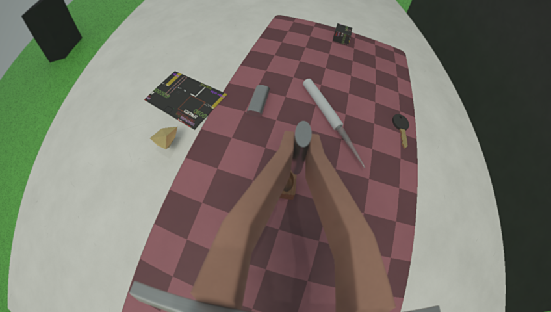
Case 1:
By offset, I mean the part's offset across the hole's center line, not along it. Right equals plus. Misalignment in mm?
3.7 mm
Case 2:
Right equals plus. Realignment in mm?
-3.7 mm
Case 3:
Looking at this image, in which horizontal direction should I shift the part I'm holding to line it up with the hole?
To the left.
